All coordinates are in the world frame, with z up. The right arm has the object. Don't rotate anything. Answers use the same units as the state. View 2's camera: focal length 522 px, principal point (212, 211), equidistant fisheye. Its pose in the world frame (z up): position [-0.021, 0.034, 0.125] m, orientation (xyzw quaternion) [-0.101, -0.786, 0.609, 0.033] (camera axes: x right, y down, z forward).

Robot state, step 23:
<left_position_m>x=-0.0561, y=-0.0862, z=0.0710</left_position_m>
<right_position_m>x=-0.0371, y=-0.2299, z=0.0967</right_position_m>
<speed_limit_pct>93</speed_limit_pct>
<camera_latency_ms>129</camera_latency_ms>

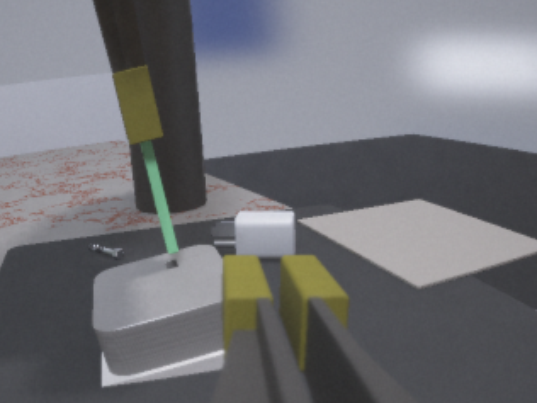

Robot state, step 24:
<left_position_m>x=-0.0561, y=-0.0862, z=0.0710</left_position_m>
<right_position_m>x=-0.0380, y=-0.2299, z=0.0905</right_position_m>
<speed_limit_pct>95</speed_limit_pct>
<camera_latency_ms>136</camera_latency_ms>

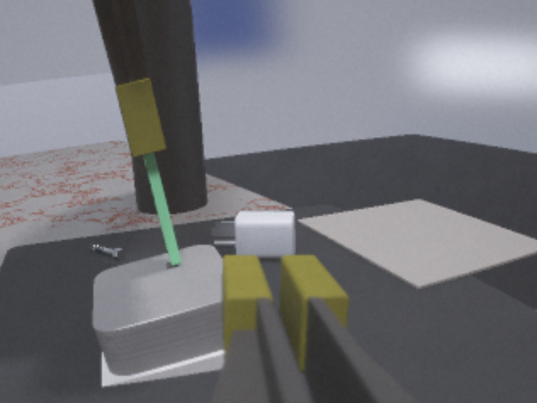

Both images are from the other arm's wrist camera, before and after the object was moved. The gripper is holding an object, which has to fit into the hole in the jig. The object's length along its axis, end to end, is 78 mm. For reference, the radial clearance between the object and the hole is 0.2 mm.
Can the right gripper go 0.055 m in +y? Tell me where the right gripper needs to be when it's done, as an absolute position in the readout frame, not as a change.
x=-0.0380, y=-0.1749, z=0.0905
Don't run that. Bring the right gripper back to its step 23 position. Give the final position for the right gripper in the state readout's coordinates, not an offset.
x=-0.0371, y=-0.2299, z=0.0967
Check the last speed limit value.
95%
